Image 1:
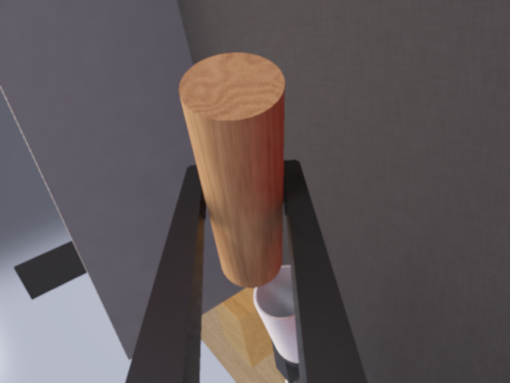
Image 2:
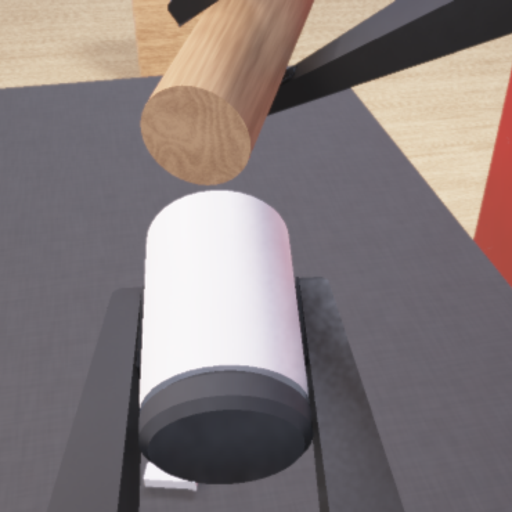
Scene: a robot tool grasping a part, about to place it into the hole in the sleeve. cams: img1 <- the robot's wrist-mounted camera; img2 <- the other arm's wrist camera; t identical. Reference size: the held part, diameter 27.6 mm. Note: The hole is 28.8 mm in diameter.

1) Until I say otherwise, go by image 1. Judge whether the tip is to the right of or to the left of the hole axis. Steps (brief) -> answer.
Tip at [251, 259], hole at [284, 290]
Gap along the axis ≈ 28.7 mm
Pushed straight in, it lands at [267, 294]
Its miss has a component of 16.5 px to the left
Scale that way ≈ 2.03 px/mm
Offset = 16.5 / 2.03 = 8.1 mm
Answer: Left

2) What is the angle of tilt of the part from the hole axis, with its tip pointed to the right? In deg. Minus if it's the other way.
-9

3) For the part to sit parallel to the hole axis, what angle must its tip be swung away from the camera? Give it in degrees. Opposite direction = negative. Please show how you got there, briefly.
If it were straight, the part would be seen about 42° from end-on
It's seen about 28° from end-on
Its back end leans 42 - 28 = 14° nearer to the camera, so its tip points further from the camera
Answer: -14
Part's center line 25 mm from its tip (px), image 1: [248, 229]
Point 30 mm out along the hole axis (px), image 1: [268, 252]
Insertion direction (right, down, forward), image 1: [0.27, 0.73, 0.63]
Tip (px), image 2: [195, 138]
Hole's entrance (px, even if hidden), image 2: [218, 243]
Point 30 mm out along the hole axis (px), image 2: [215, 157]
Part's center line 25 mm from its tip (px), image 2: [222, 85]
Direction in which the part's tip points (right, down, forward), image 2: [-0.23, 0.73, -0.64]
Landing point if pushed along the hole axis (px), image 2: [196, 221]
